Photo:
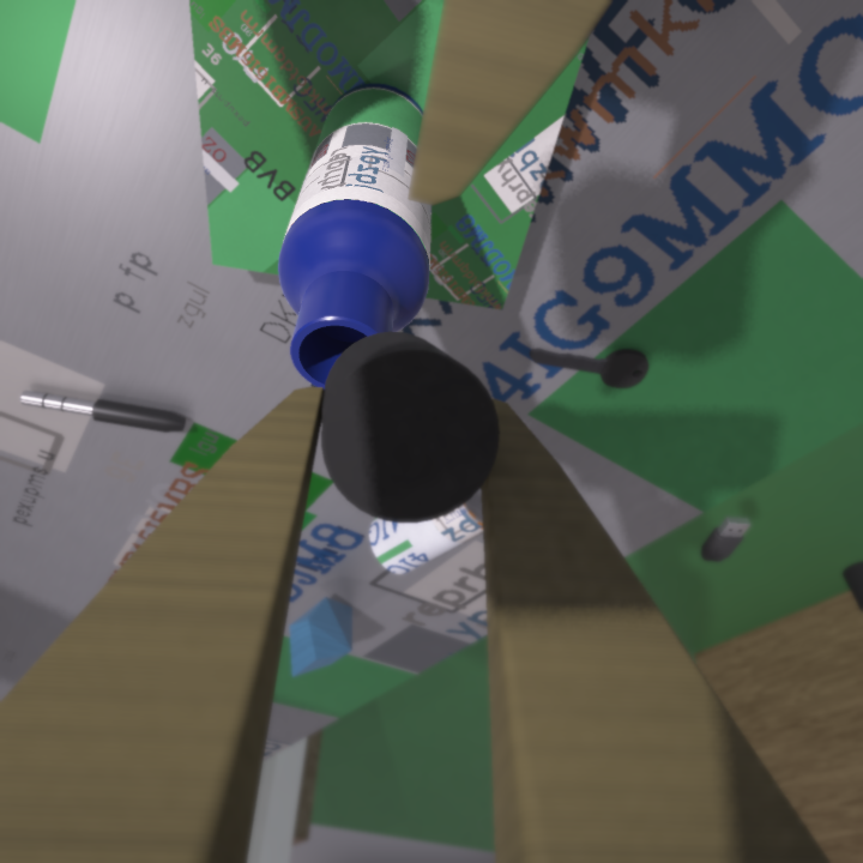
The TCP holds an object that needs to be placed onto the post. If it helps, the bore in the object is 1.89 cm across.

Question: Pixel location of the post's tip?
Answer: [340, 358]
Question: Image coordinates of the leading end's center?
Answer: [392, 400]
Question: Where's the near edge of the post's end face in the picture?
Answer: [343, 318]
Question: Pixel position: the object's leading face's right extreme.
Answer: [458, 407]
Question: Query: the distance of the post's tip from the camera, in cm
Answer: 10.8 cm
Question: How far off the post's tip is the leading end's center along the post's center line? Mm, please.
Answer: 11 mm
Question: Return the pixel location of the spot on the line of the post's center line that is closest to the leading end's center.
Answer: [332, 402]
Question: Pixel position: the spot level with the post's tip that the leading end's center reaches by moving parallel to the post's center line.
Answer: [396, 355]
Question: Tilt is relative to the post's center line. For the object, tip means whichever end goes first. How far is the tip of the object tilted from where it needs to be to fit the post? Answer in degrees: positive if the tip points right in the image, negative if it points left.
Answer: -4°
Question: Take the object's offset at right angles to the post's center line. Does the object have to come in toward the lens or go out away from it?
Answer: out
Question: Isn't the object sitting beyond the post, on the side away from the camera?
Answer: No
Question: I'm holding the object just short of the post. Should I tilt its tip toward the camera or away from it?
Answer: Toward the camera.
